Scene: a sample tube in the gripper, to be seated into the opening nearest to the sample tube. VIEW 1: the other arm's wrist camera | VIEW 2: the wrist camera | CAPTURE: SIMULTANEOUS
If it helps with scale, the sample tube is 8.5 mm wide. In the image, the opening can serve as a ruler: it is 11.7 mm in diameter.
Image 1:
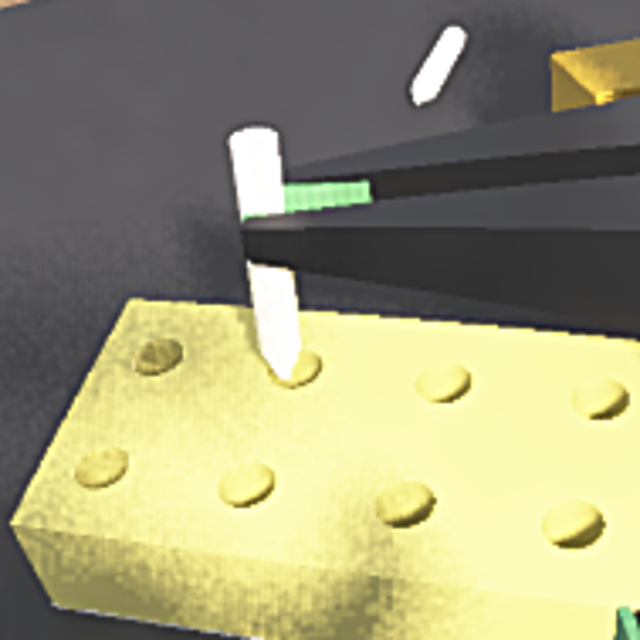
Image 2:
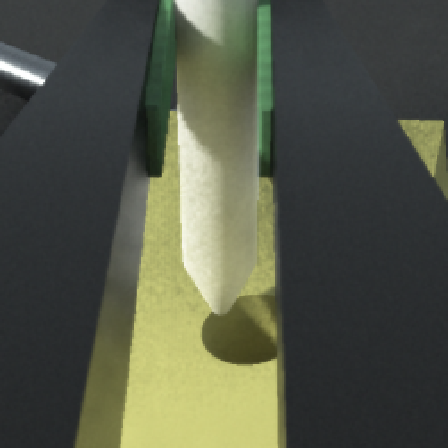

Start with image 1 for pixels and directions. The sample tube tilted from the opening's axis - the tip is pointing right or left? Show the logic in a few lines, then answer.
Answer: Tip at (284, 375)
50 mm back along its center line: (256, 164)
If it were straight, that would be at (233, 183)
The difference has a component of 27.3 px right
At about 5.49 px/mm, that's 27.3 / 5.49 = 5.0 mm
Its rear end leans asin(5.0 / 50) = 6° that way, so its tip points left
Answer: Left
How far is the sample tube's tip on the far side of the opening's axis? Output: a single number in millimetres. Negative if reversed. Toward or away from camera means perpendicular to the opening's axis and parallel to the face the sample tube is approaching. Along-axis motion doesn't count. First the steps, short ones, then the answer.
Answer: Image 1: tip at (284, 375), opening at (295, 368)
Image 2: tip at (221, 308), opening at (251, 328)
Let g be the gap along the axis, d the offset away from image 1's camera, and s the offset to the right in image 1
s ≈ -2.6 mm
In image 1 it looks -0.7 mm out along the axis: 0.73 g + 0.69 d = -0.7
In image 2 it looks -3.2 mm across the axis (right is positive): 0.99 d + 0.13 s = -3.2
Solving: g = 1.8 mm, d = -2.9 mm
Answer: -2.9
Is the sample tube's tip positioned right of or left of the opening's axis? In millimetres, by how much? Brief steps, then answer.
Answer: Tip at (284, 375), opening at (295, 368)
Gap along the axis ≈ 1.7 mm
Pushed straight in, it lands at (285, 381)
Its miss has a component of 12.4 px left
Scale that way ≈ 4.81 px/mm
Offset = 12.4 / 4.81 = 2.6 mm
Answer: 2.6 mm left
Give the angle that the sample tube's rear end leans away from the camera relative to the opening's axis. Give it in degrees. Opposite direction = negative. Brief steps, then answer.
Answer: Tip at (284, 375)
50 mm back along its center line: (256, 164)
If it were straight, that would be at (233, 183)
The difference has a component of 14.0 px farther from the camera
At about 3.09 px/mm, that's 14.0 / 3.09 = 4.5 mm
Its rear end leans asin(4.5 / 50) = 5° that way, so its tip points closer to the camera
Answer: 5
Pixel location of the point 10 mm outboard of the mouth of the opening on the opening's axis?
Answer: (286, 334)
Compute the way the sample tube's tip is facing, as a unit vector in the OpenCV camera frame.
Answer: [0.07, 0.70, 0.71]
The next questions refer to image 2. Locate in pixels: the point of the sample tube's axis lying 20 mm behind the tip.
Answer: (218, 169)
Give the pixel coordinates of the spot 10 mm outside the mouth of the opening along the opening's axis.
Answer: (241, 256)
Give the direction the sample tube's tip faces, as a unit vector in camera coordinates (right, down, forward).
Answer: [0.00, 0.90, 0.43]
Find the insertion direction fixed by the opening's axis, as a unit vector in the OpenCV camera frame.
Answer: [0.11, 0.93, 0.36]
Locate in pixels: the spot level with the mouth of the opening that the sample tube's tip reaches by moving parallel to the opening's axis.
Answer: (222, 319)
